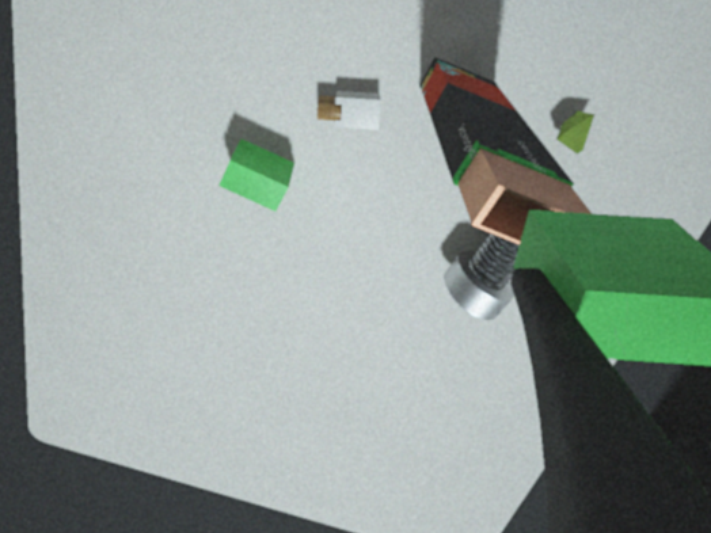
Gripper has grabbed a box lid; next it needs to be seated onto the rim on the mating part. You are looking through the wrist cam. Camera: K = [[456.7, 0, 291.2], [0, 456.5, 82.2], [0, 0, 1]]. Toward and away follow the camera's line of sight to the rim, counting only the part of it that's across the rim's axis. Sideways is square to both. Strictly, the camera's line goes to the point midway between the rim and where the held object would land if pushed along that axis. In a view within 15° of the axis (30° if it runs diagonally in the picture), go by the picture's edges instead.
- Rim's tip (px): (536, 226)
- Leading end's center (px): (589, 242)
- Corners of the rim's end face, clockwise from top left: (498, 185), (603, 227), (571, 265), (471, 224)
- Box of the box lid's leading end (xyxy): [512, 209, 671, 274]
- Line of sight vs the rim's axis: 41.0°
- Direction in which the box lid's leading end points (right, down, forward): [0.04, -0.37, 0.93]
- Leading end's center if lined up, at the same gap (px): (553, 256)
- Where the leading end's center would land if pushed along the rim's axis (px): (568, 212)
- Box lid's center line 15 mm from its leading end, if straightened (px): (624, 292)

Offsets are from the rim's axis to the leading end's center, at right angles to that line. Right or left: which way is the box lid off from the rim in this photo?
It's off to the right.

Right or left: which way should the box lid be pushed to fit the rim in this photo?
It should be pushed to the left.

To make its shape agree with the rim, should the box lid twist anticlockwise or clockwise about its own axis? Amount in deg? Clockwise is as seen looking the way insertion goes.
18.5° clockwise

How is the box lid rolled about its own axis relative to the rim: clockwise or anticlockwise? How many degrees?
18.5° anticlockwise

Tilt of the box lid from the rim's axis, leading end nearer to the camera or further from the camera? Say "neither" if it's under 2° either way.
Nearer
